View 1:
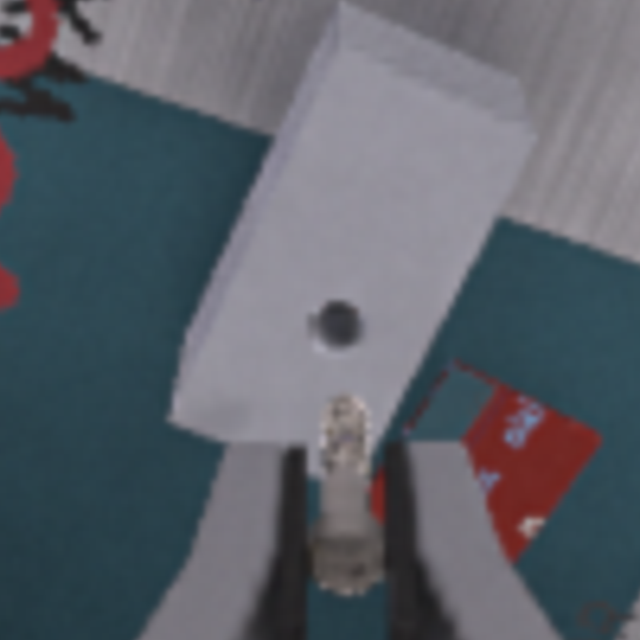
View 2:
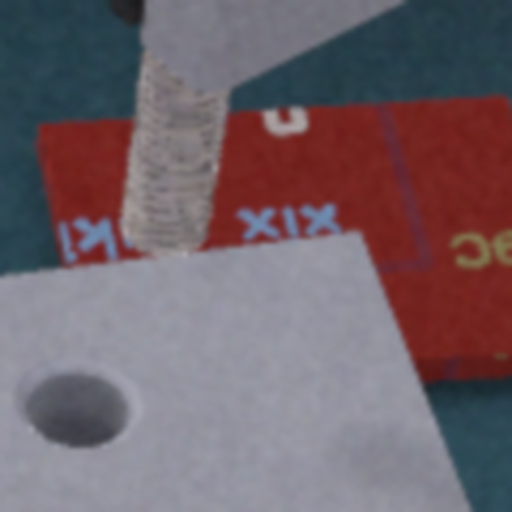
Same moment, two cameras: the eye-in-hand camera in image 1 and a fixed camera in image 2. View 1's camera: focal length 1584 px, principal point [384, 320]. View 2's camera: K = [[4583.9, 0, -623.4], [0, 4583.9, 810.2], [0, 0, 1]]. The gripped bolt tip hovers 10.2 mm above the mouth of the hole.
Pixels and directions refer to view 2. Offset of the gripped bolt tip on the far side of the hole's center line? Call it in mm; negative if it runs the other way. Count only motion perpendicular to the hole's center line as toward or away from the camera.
4.5
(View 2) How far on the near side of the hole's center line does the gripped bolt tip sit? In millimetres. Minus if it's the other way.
-4.5
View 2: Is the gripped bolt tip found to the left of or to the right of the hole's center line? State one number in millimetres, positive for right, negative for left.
3.4
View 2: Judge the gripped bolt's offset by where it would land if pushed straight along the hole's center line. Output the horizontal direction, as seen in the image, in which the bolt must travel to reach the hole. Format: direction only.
left
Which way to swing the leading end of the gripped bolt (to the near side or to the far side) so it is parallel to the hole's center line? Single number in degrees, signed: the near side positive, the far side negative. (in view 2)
0
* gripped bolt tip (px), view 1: [345, 412]
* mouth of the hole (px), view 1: [337, 329]
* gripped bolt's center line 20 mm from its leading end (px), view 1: [346, 507]
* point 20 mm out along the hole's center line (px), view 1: [338, 412]
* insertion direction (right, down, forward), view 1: [-0.03, -0.44, 0.90]
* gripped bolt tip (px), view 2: [164, 228]
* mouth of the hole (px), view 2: [79, 401]
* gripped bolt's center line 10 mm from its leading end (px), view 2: [183, 97]
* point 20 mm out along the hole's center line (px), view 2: [112, 147]
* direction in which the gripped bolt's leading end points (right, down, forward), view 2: [0.03, 0.62, 0.78]
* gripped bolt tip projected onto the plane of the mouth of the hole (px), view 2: [145, 354]
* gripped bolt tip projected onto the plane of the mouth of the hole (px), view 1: [345, 370]
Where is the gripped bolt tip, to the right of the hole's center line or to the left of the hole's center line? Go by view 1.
right
